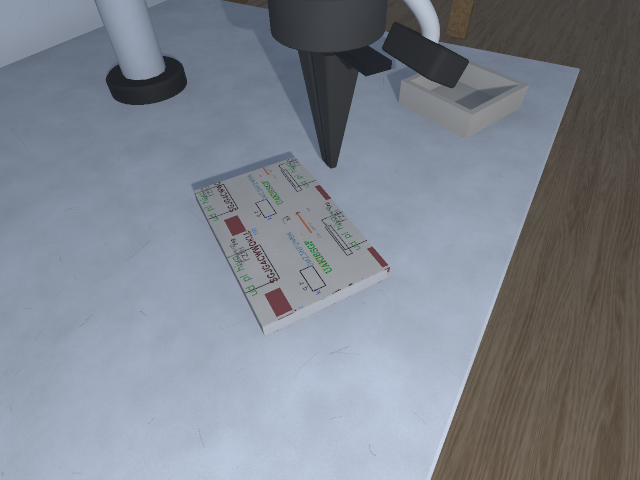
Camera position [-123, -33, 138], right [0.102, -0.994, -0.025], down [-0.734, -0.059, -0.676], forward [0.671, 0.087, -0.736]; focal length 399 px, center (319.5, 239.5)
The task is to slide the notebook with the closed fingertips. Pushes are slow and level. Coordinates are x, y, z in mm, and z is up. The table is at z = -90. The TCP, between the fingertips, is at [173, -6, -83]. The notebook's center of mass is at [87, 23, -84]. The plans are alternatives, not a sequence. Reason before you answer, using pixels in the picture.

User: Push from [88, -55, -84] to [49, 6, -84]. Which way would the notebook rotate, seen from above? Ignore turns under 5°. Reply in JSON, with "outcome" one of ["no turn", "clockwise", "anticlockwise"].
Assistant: Center of mass: [282, 230]
Path: [383, 235] to [296, 270]
Looking along the push, its line passes 40 mm left of the center of mass.
Pushing on the left turns it clockwise.
Answer: {"outcome": "clockwise"}

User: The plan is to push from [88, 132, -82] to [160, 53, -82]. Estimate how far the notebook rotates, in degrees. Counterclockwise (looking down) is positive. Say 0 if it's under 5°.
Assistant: Center of mass: [282, 230]
Path: [147, 220] to [263, 168]
Looking along the push, its line passes 75 mm left of the center of mass.
Pushing on the left turns it clockwise.
Answer: -33

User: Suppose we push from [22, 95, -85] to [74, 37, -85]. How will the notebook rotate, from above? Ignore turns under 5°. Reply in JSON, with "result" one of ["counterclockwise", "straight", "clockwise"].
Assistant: Center of mass: [282, 230]
Path: [163, 293] to [261, 243]
The line of the push goes through the center of mass.
That leaves almost no lever to turn it.
Answer: {"result": "straight"}

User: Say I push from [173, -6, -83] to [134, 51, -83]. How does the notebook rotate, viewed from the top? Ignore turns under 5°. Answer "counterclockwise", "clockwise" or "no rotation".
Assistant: Center of mass: [282, 230]
Path: [329, 164] to [259, 188]
Looking along the push, its line passes 55 mm right of the center of mass.
Pushing on the right turns it counterclockwise.
Answer: counterclockwise

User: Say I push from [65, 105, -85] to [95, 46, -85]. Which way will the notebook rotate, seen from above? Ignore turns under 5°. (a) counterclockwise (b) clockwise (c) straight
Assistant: Center of mass: [282, 230]
Path: [172, 246] to [256, 222]
Looking along the push, its line passes 18 mm left of the center of mass.
Pushing on the left turns it clockwise.
Answer: b

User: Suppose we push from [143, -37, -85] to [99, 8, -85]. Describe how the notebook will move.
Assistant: Center of mass: [282, 230]
Path: [362, 188] to [303, 221]
Looking along the push, its line passes 1 mm left of the center of mass.
That leaves almost no lever to turn it.
Answer: It slides along with almost no turn.
